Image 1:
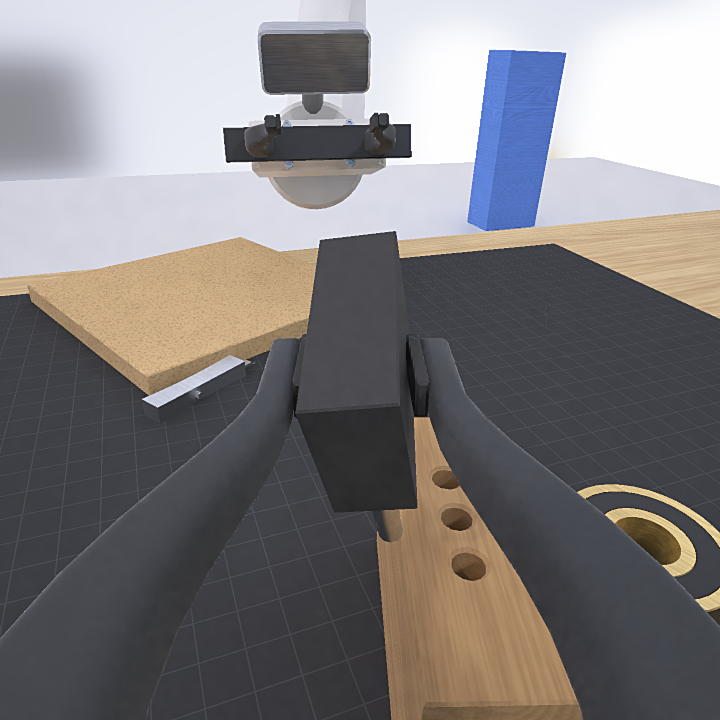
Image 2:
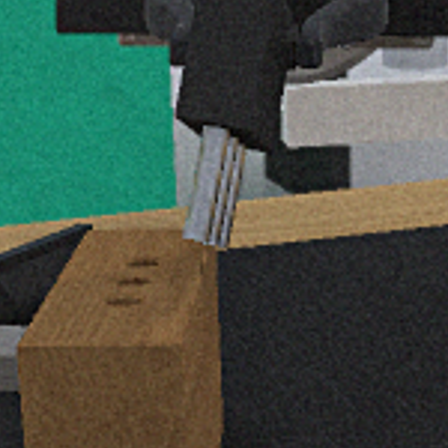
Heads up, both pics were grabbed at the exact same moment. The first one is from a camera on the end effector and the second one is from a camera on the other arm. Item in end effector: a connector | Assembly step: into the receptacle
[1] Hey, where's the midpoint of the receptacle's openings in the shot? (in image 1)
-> (457, 516)
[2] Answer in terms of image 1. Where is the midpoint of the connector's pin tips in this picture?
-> (390, 474)
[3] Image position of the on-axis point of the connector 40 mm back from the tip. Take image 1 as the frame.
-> (358, 333)
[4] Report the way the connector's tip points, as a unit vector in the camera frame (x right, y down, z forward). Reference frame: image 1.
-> [0.16, 0.68, 0.72]
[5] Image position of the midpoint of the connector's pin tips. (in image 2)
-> (206, 243)
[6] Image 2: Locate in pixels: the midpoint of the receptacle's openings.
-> (134, 279)
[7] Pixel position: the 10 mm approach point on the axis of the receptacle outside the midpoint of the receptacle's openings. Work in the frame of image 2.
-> (131, 226)
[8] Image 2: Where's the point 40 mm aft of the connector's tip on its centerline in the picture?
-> (247, 24)
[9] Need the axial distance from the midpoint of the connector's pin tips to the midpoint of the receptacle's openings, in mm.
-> 7.6 mm
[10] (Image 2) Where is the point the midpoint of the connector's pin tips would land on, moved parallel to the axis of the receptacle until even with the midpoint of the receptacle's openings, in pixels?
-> (207, 284)
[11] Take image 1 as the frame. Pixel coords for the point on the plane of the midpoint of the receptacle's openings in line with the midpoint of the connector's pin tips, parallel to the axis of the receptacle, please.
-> (388, 503)
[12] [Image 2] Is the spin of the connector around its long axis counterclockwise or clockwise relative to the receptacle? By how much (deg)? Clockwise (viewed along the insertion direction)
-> clockwise, 5°
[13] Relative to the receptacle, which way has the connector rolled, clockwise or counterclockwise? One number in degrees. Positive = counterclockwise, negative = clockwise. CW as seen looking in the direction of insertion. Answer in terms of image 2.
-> -5
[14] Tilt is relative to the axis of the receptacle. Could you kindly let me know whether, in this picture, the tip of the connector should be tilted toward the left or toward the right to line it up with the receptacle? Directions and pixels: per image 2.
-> The tip should be tilted toward the right.
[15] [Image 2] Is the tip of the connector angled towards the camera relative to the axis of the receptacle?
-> yes
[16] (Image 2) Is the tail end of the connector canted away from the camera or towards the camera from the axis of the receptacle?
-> away
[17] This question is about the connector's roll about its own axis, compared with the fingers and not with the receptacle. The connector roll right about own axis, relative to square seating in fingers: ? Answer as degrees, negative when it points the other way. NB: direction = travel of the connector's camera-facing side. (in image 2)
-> -2
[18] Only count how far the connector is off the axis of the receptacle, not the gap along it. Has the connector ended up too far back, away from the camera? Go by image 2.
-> No
